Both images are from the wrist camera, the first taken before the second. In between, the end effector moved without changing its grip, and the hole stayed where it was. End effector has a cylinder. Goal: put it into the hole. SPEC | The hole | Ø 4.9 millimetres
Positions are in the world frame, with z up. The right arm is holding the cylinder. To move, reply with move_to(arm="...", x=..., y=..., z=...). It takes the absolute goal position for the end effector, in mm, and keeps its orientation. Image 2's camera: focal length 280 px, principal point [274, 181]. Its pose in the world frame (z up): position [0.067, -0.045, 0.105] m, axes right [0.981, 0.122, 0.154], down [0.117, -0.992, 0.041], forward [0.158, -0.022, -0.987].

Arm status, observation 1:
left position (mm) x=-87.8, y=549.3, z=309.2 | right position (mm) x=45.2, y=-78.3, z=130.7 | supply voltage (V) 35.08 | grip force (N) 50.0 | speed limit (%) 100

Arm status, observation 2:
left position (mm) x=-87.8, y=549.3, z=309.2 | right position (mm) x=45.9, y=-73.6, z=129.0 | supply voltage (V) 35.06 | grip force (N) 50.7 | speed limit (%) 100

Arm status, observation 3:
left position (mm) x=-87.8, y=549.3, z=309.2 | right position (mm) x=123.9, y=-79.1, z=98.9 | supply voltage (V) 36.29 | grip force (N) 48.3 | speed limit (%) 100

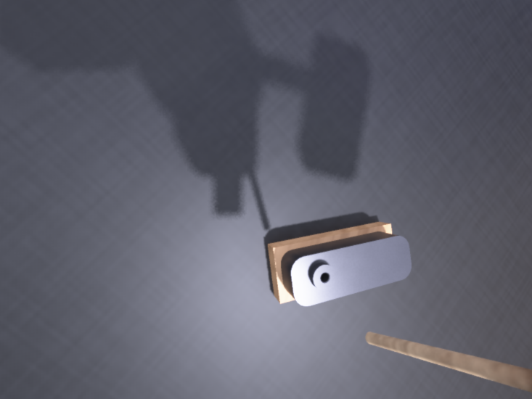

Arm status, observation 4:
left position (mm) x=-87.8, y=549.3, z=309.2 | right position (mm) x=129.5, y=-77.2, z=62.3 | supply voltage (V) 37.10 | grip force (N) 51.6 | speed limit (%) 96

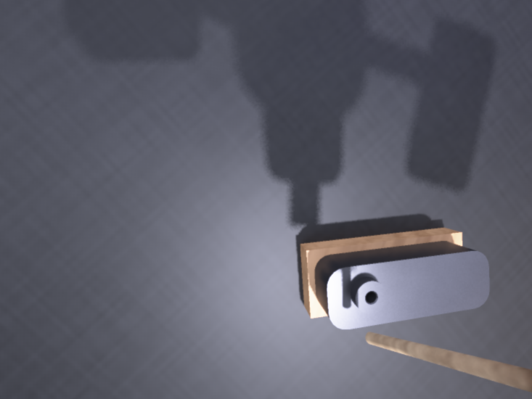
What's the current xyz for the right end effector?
x=129.5, y=-77.2, z=62.3
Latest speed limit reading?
96%
